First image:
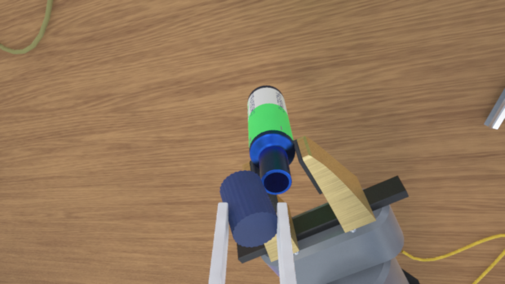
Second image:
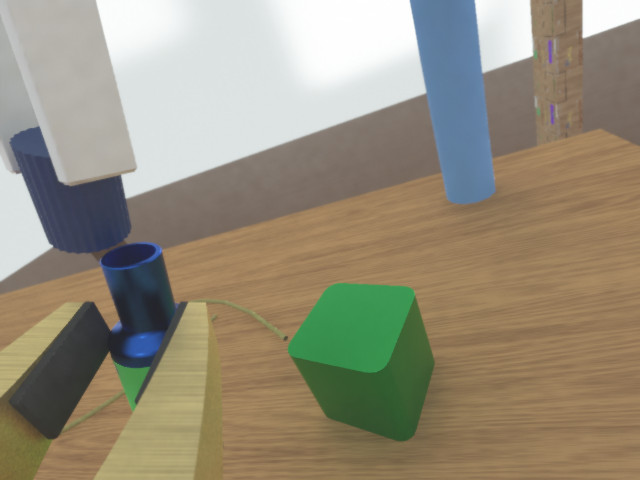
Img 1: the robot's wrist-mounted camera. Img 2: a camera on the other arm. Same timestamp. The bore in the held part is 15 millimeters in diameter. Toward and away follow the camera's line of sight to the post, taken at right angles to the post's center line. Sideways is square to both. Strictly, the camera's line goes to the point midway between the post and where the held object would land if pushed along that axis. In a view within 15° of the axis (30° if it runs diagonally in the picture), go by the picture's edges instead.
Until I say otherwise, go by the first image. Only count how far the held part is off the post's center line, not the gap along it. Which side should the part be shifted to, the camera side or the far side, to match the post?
The far side, 1.0 mm.
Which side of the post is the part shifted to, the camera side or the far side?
The camera side, 1.0 mm.
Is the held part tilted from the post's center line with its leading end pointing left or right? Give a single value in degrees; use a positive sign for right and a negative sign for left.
-14
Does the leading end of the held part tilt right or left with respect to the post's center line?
left
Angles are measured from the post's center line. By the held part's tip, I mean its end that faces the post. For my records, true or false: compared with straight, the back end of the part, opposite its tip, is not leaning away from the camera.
False
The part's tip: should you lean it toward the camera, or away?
away
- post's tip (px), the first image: (276, 182)
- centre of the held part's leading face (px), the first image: (240, 187)
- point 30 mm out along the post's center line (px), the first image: (282, 232)
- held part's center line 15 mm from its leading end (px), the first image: (249, 211)
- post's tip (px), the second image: (131, 254)
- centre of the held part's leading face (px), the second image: (91, 231)
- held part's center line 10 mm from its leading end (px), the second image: (82, 198)
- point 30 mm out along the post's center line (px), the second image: (93, 127)
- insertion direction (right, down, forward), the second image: [0.00, 0.89, 0.46]
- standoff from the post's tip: 2.8 mm
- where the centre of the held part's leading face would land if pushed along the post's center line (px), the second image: (94, 240)
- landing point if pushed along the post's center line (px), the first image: (240, 183)
